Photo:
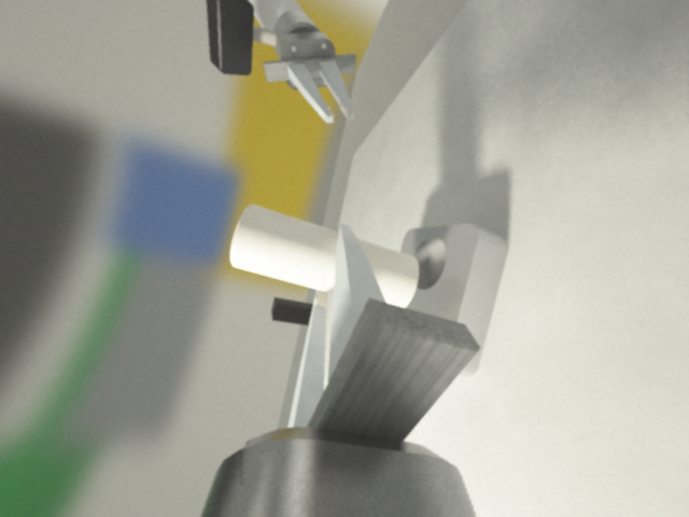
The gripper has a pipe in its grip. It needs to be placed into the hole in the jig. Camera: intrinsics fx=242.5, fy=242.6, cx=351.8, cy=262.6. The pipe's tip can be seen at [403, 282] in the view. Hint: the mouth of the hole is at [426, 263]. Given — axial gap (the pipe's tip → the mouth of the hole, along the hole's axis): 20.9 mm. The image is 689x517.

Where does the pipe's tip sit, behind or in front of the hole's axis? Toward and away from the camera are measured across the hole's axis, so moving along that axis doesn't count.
In front
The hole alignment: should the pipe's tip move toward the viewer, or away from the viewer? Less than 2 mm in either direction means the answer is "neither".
Away
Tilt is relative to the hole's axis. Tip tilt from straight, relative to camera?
7° toward the camera.
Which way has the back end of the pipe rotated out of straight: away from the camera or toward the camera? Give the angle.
Away from the camera, 7°
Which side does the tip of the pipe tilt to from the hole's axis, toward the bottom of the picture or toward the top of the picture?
Down
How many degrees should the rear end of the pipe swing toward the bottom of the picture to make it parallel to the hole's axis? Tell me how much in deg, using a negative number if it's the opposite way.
3
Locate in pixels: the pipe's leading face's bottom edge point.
[395, 309]
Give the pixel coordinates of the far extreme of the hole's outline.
[412, 260]
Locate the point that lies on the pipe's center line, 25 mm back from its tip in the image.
[370, 273]
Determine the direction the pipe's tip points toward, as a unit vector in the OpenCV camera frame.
[0.94, 0.28, 0.20]
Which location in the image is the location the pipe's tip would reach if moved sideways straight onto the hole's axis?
[403, 256]
